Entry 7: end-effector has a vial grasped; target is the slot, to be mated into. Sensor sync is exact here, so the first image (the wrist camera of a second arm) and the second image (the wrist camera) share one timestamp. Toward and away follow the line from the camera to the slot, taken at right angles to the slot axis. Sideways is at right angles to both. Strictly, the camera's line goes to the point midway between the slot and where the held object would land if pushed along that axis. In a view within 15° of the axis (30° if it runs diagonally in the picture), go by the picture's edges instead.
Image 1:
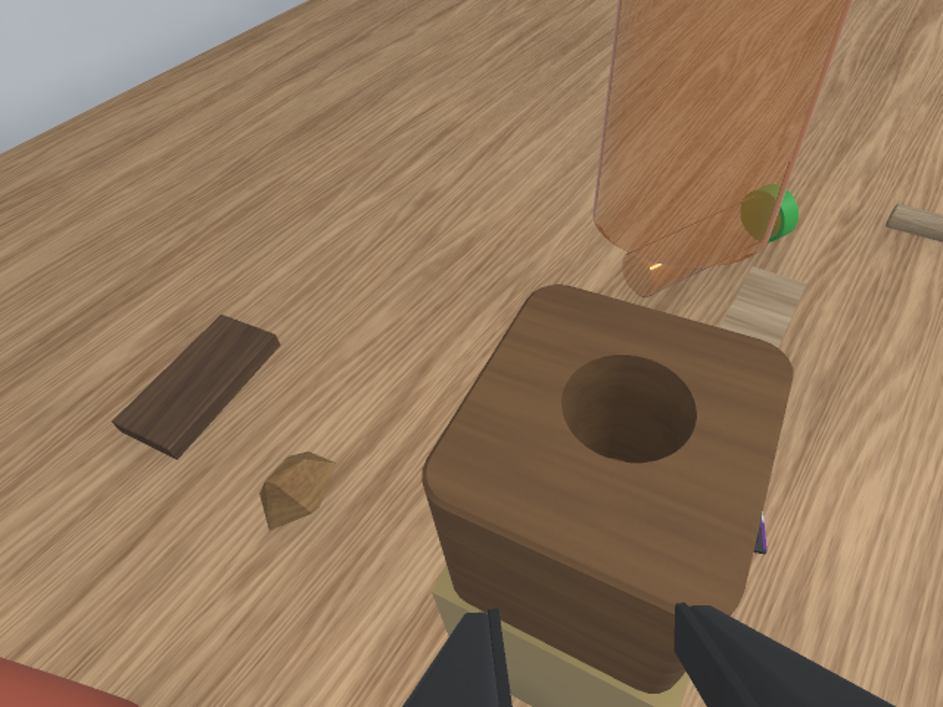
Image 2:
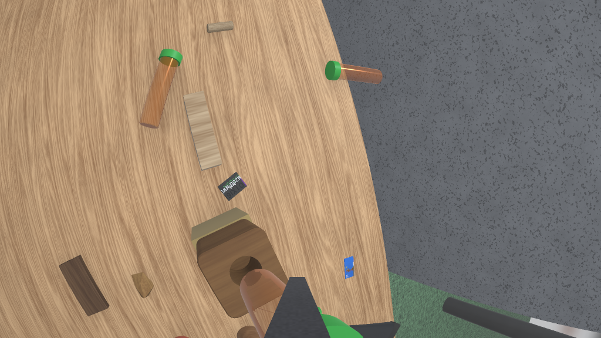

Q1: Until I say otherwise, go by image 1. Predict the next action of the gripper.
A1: Swing the vial's tail end 8° to the near side, pivoting on its tip. Shift the vial 2 mm left and 4 mm to the near side. Then guide it straight in.
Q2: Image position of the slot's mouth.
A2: (627, 405)
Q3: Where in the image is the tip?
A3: (677, 224)
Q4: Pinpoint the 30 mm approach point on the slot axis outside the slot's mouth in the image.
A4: (648, 304)
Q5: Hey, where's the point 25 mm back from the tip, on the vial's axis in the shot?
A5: (717, 51)
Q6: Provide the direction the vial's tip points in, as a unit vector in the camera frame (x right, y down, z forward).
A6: [0.03, 0.74, 0.68]
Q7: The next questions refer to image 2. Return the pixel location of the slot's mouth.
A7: (246, 271)
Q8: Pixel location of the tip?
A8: (259, 287)
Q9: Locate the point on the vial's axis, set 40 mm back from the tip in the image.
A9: (274, 307)
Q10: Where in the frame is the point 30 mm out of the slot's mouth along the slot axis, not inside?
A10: (254, 284)
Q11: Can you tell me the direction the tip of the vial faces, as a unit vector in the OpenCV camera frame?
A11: [-0.33, 0.16, 0.93]
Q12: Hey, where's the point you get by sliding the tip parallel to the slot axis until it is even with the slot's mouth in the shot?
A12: (245, 267)
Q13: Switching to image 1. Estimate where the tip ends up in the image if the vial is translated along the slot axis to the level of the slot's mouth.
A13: (639, 393)
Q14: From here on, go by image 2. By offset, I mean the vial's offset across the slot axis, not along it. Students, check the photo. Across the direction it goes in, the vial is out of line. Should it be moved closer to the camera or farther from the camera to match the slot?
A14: Farther
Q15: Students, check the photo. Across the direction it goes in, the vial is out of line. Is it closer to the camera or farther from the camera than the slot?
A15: Closer
